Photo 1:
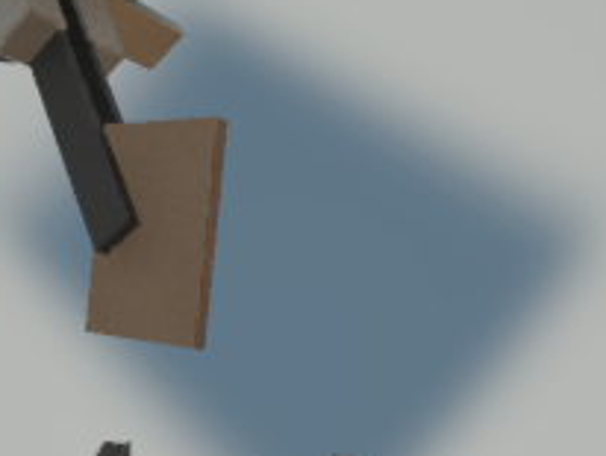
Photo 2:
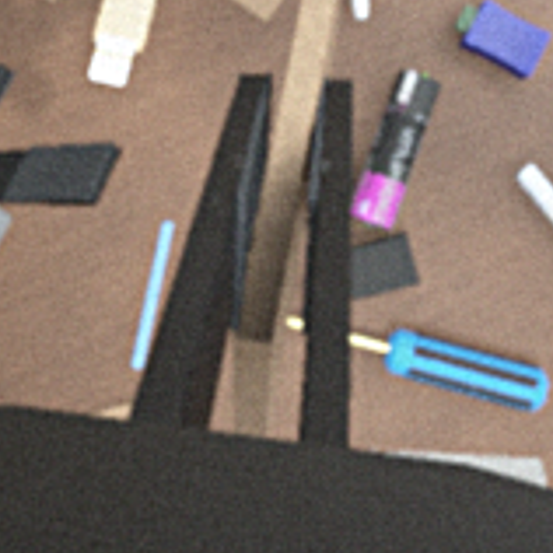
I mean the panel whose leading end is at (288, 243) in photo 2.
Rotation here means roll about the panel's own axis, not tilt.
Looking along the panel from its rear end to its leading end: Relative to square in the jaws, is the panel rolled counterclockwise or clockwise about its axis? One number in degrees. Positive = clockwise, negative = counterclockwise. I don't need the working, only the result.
5
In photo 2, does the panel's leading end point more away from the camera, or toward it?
Away
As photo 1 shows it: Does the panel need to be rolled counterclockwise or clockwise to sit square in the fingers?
Clockwise
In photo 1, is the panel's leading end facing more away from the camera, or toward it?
Toward
